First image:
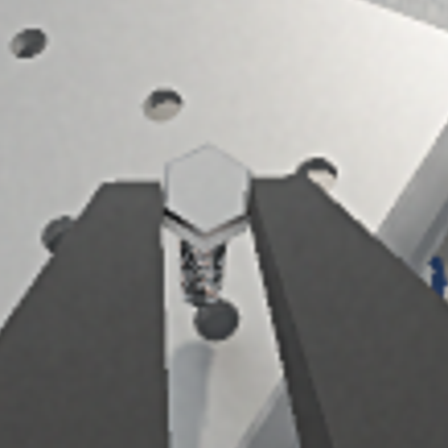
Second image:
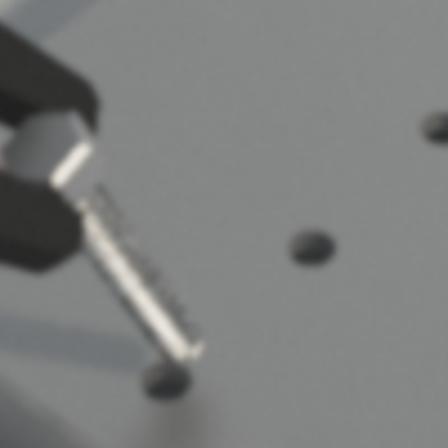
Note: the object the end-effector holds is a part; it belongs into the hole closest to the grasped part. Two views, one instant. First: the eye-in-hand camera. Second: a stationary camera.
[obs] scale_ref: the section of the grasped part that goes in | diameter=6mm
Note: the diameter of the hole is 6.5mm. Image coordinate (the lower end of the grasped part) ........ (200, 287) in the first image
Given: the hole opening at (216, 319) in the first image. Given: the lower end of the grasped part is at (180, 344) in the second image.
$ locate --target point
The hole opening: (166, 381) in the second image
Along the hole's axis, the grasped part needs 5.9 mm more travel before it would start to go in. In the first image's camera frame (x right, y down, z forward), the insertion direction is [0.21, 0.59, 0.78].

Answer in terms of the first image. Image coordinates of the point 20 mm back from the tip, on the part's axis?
(202, 249)
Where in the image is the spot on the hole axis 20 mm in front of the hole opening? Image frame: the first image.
(191, 248)
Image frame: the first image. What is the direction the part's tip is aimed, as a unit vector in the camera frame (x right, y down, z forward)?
[0.04, 0.37, 0.93]
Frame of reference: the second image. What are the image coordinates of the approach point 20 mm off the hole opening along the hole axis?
(155, 276)
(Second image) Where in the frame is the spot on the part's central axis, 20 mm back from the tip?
(122, 262)
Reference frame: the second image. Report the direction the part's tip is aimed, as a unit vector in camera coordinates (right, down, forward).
[0.31, 0.53, 0.79]
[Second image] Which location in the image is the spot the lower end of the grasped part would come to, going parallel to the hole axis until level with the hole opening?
(183, 374)
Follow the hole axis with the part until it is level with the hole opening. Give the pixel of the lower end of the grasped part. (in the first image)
(207, 307)
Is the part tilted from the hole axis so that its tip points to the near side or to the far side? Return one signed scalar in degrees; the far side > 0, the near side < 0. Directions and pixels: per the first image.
17
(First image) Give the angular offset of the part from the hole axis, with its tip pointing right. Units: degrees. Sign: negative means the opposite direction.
-5
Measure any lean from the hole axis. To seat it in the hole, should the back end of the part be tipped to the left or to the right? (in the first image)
left
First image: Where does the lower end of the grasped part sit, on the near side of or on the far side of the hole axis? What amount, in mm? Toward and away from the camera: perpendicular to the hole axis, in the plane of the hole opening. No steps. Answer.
far side, 2.3 mm
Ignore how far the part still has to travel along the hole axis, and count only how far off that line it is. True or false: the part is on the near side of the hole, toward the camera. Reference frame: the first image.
False
